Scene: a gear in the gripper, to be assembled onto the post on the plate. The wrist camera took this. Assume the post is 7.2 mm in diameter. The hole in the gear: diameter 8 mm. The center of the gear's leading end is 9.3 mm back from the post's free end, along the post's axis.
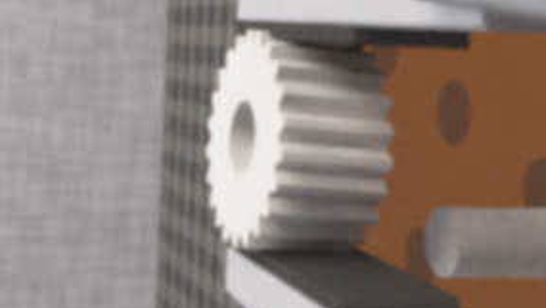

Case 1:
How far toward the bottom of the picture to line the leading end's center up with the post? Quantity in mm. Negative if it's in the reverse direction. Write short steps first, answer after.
Leading end at (343, 146), post at (441, 242)
Gap along the axis ≈ 9.3 mm
Pushed straight on, it lands at (422, 148)
Its miss has a component of 93.8 px toward the top of the picture
Scale that way ≈ 9.43 px/mm
Offset = 93.8 / 9.43 = 9.9 mm
Answer: 9.9
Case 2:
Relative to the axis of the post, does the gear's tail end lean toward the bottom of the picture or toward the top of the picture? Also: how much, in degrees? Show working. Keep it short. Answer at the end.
Leading end at (343, 146)
10 mm back along its center line: (255, 138)
If it were straight, that would be at (255, 144)
The difference has a component of 5.9 px toward the top of the picture
At about 9.47 px/mm, that's 5.9 / 9.47 = 0.6 mm
Its tail end leans asin(0.6 / 10) = 3° that way, so its leading end points toward the bottom of the picture
Answer: 3 degrees up
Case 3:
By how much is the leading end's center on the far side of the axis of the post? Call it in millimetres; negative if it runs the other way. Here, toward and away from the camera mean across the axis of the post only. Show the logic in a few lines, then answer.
Leading end at (343, 146), post at (441, 242)
Gap along the axis ≈ 9.3 mm
Pushed straight on, it lands at (422, 148)
Its miss has a component of 16.3 px to the far side
Scale that way ≈ 4.59 px/mm
Offset = 16.3 / 4.59 = 3.6 mm
Answer: 3.6
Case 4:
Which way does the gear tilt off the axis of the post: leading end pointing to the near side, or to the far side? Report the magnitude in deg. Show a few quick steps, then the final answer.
Leading end at (343, 146)
10 mm back along its center line: (255, 138)
If it were straight, that would be at (255, 144)
The difference has a component of 0.5 px to the near side
At about 3.26 px/mm, that's 0.5 / 3.26 = 0.2 mm
Its tail end leans asin(0.2 / 10) = 1° that way, so its leading end points to the far side
Answer: 1 degree to the far side
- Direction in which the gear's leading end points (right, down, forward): [0.97, 0.11, 0.21]
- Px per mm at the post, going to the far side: 4.8
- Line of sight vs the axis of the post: 61 degrees
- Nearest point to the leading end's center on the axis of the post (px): (359, 242)
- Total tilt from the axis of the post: 4 degrees
